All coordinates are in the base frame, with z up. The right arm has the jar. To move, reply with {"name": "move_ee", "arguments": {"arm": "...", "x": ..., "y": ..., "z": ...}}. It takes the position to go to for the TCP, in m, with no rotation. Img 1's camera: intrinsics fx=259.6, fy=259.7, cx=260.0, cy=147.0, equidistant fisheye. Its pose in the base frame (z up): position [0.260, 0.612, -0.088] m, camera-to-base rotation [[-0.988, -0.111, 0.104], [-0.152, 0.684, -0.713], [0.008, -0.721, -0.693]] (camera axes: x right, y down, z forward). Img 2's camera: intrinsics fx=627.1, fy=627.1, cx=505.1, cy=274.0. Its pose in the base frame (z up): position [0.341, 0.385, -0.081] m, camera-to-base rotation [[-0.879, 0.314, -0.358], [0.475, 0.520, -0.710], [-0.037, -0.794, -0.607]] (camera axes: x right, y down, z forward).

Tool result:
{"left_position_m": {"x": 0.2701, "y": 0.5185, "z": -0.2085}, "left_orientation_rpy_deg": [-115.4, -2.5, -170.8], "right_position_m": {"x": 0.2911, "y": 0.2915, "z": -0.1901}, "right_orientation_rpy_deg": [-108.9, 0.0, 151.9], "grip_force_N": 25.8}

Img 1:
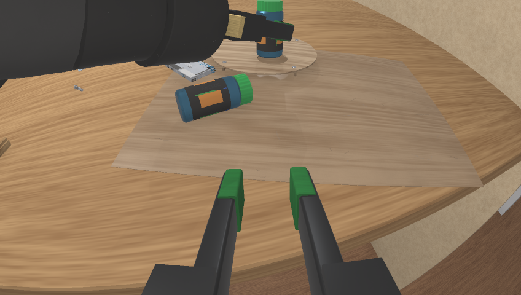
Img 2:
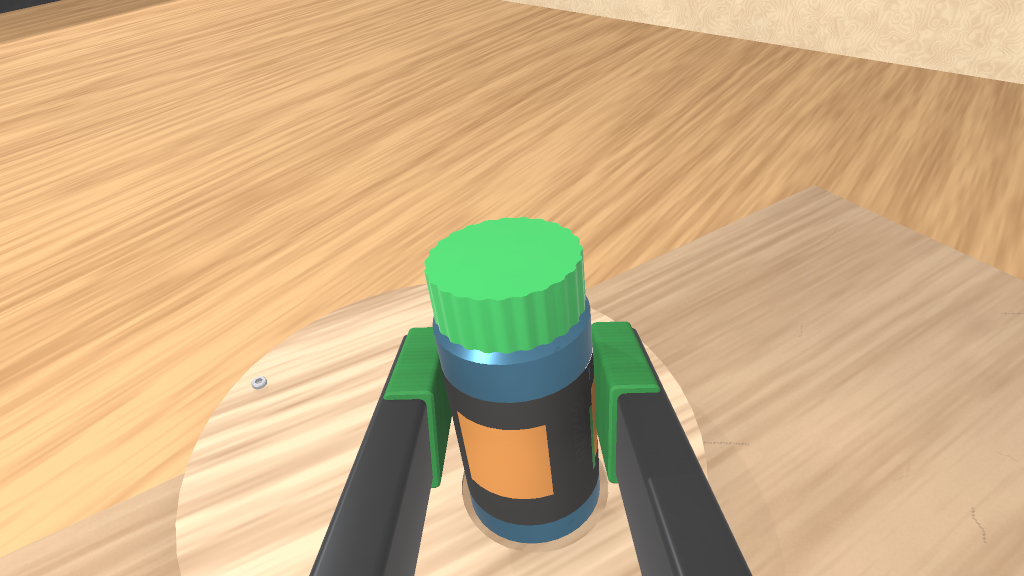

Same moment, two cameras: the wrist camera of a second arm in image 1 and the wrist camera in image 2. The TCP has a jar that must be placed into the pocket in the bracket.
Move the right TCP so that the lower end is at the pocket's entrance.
{"name": "move_ee", "arguments": {"arm": "right", "x": 0.2878, "y": 0.2854, "z": -0.1969}}
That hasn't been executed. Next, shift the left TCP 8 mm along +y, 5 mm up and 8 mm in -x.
{"name": "move_ee", "arguments": {"arm": "left", "x": 0.2621, "y": 0.5265, "z": -0.2035}}
